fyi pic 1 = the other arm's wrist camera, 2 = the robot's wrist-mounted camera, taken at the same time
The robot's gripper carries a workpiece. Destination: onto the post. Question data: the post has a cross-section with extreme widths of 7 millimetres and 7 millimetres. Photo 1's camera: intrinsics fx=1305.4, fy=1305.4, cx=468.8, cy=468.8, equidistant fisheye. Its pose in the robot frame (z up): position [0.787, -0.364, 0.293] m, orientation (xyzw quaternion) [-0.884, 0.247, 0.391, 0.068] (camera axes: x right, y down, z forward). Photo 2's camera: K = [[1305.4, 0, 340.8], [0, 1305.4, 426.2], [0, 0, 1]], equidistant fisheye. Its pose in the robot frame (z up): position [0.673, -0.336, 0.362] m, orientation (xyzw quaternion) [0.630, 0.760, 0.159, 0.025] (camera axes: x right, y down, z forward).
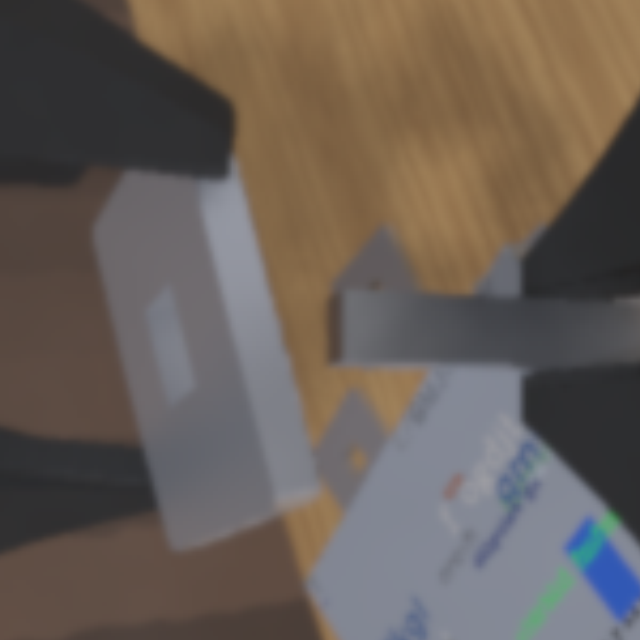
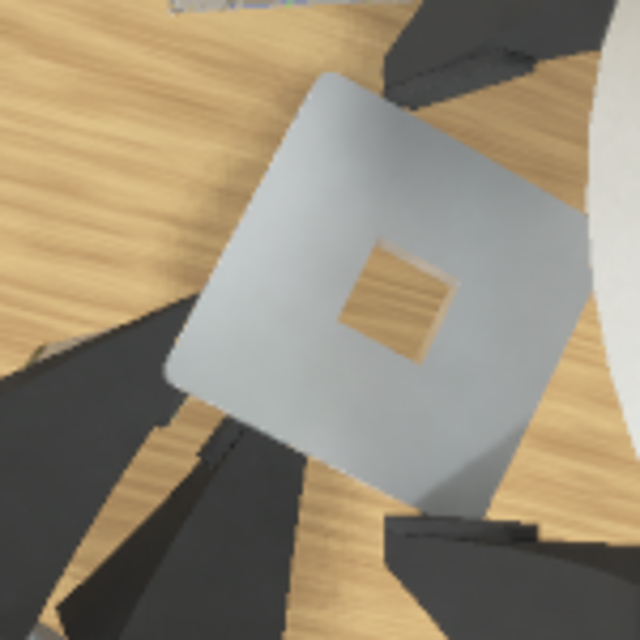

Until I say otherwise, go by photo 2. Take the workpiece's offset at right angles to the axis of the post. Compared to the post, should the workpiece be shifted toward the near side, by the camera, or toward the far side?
Toward the near side, 3 mm.
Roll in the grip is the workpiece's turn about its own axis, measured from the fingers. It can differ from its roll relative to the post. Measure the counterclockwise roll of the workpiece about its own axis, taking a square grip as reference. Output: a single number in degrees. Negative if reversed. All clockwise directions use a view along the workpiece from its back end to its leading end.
-27
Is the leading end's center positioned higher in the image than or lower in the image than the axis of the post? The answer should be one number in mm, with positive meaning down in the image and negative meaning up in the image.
-4
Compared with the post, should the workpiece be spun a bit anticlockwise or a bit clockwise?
clockwise
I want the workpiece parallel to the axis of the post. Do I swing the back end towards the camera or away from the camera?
Away
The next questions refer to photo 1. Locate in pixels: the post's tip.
(334, 328)
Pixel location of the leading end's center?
(211, 339)
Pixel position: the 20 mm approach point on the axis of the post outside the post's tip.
(132, 323)
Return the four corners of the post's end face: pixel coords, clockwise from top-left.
(326, 298), (343, 289), (343, 361), (326, 366)
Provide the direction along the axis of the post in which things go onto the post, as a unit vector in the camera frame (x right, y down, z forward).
[0.94, 0.00, 0.34]
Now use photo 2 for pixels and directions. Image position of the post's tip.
(327, 348)
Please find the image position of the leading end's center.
(390, 304)
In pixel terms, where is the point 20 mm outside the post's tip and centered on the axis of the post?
(413, 337)
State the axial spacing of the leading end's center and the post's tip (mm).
12 mm
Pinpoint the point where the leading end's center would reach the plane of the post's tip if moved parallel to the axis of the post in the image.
(342, 313)
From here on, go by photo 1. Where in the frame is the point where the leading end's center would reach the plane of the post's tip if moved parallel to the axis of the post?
(323, 342)
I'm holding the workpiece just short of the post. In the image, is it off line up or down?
down
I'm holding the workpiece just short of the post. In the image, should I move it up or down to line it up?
up
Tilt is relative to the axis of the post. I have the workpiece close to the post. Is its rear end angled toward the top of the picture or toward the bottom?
Bottom
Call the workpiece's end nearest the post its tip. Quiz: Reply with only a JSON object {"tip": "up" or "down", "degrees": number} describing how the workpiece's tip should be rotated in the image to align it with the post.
{"tip": "down", "degrees": 12}
